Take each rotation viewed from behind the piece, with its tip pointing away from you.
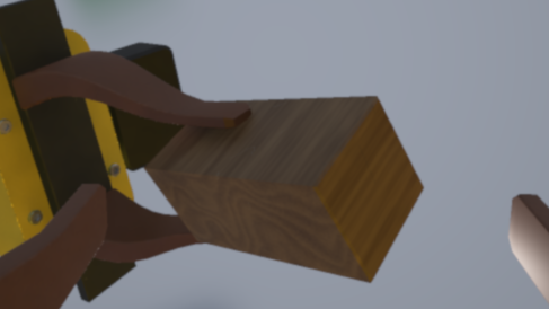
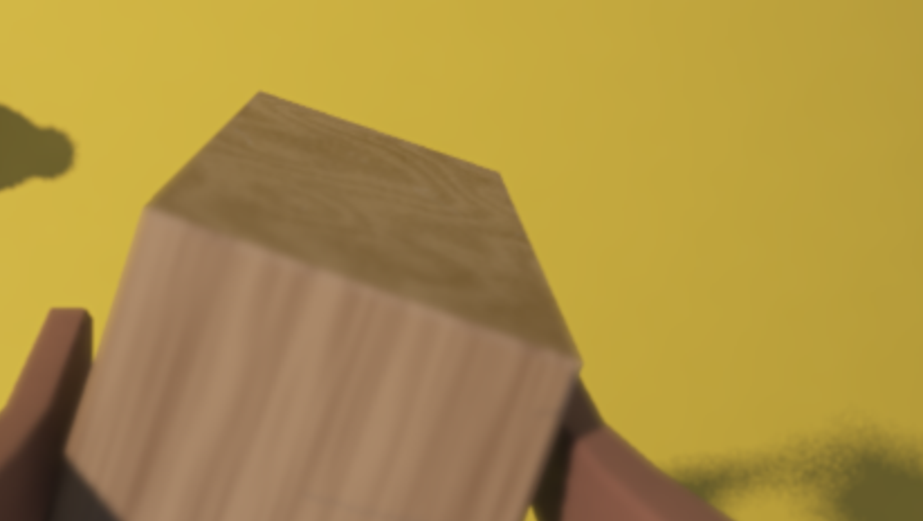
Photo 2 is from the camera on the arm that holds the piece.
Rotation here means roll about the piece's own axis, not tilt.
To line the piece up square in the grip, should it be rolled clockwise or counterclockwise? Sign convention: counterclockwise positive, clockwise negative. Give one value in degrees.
+17.1

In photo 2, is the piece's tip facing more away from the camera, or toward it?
Away

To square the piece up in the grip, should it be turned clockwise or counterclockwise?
Counterclockwise
